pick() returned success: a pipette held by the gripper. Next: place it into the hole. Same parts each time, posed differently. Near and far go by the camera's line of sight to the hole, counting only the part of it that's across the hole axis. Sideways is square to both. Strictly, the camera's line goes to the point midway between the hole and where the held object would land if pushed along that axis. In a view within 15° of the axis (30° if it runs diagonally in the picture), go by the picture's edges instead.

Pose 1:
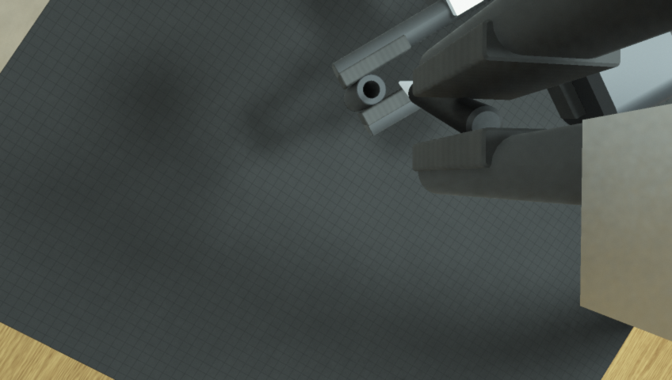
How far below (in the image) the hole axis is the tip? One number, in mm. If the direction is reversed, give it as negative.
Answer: 3.6
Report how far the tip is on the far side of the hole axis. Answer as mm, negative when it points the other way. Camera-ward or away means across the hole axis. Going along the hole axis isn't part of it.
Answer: 5.3
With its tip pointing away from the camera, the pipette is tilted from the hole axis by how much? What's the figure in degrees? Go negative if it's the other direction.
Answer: 11.8
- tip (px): (400, 82)
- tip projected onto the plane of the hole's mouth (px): (384, 90)

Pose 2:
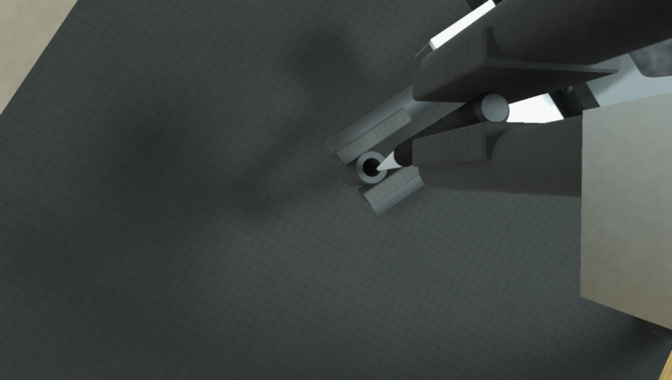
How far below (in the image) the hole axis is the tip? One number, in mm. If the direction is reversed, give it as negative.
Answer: 1.3
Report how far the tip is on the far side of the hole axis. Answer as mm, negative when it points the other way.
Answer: 2.0
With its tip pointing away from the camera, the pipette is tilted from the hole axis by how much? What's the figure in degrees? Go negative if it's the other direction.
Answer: -1.3
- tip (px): (378, 168)
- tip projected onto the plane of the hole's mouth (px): (377, 169)

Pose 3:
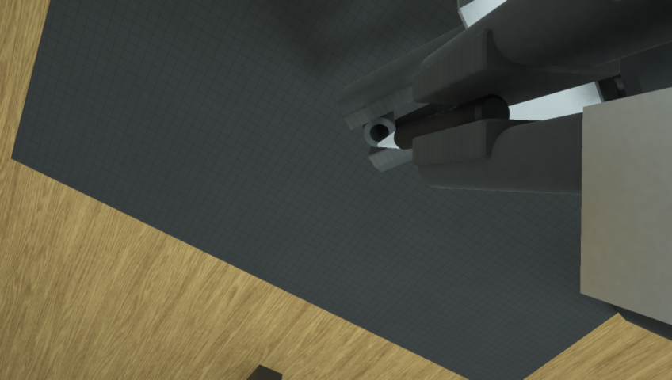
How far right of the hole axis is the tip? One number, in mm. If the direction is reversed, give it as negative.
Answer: -0.3
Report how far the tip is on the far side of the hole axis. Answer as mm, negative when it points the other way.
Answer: 3.9
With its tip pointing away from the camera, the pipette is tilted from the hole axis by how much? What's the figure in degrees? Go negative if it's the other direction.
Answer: 29.2
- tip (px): (379, 144)
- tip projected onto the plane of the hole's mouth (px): (378, 141)
